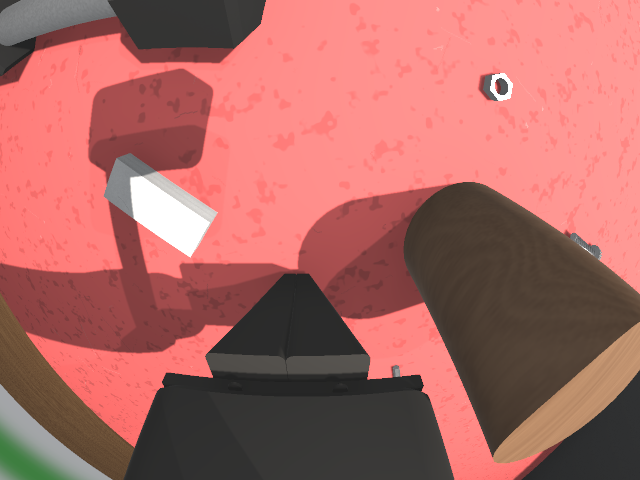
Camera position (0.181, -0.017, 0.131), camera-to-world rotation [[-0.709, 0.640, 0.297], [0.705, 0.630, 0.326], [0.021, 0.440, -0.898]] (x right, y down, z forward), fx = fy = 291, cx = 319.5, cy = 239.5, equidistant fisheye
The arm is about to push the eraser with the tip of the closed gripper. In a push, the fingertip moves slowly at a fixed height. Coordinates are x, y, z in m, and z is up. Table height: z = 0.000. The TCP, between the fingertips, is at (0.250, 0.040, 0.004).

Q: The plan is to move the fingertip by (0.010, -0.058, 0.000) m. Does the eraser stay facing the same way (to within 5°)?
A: Yes
